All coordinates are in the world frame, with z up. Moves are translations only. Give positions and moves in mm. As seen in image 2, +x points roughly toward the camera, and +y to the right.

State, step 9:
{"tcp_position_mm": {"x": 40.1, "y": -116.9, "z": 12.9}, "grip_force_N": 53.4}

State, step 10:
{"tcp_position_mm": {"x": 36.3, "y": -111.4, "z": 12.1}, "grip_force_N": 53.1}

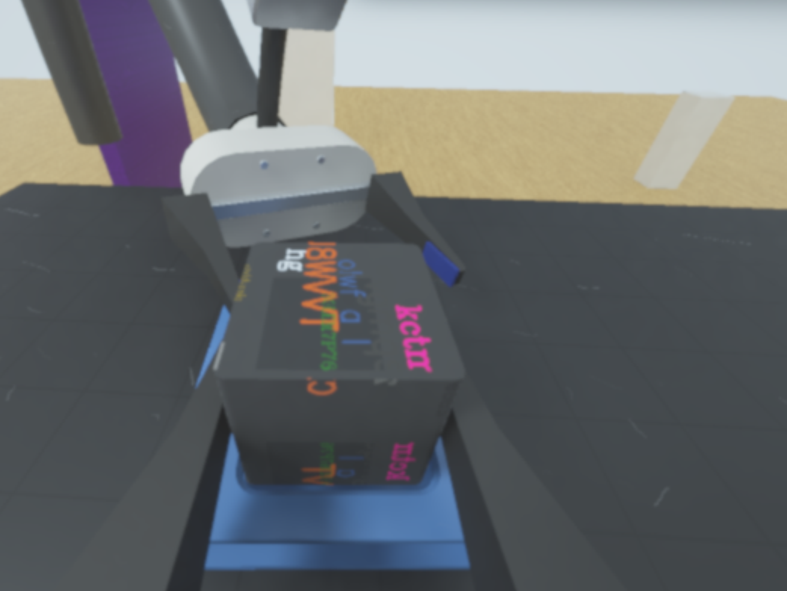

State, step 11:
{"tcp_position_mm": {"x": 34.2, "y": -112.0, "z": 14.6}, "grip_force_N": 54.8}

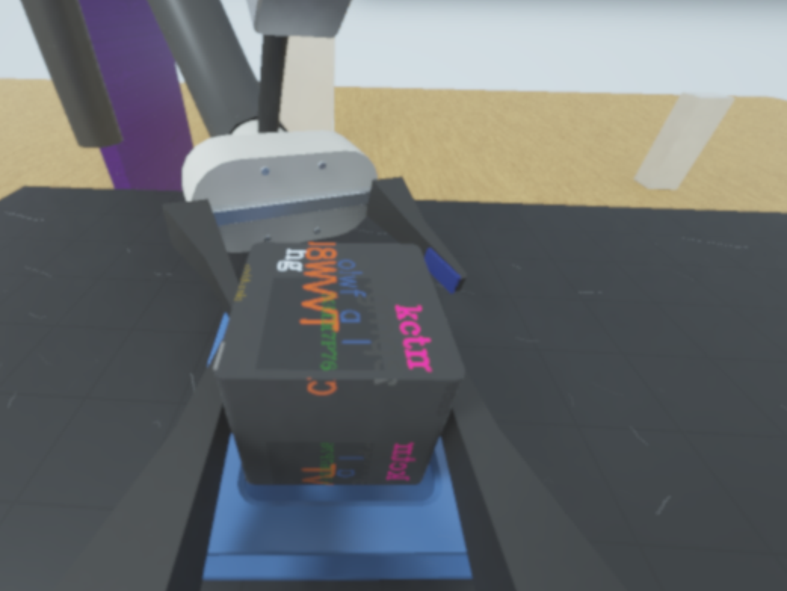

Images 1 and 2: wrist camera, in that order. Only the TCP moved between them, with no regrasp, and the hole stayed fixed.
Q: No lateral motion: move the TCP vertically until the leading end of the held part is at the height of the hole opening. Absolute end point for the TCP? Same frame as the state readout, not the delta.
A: {"x": 34.2, "y": -112.0, "z": 10.1}
